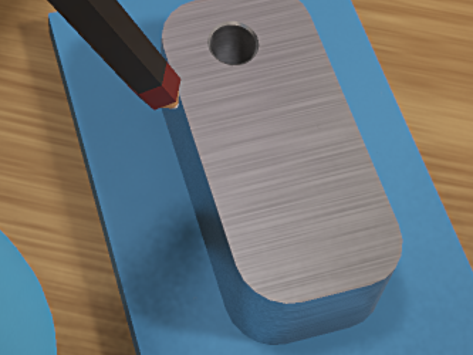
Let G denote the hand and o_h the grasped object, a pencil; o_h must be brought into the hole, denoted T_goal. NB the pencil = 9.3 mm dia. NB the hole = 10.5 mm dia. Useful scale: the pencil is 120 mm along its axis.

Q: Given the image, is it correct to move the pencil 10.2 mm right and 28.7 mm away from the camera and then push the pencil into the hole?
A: Not yet. Swing the pencil's back end 16° right and 14° away from the camera, pivoting on its lower end. Then make that move, and push it straight in.
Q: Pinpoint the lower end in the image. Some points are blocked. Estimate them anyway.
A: x=175, y=106
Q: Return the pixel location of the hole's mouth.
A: x=233, y=43
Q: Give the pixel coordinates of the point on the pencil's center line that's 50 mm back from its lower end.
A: x=102, y=22
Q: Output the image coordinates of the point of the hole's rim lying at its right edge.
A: x=256, y=46
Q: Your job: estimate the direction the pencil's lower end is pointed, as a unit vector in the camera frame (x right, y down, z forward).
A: [0.32, 0.43, 0.84]
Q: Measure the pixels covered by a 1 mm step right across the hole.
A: 4.4
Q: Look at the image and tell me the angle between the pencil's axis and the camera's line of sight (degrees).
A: 22°
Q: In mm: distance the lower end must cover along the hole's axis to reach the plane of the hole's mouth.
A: 19.6 mm
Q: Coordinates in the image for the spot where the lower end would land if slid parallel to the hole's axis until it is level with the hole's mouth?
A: x=170, y=149
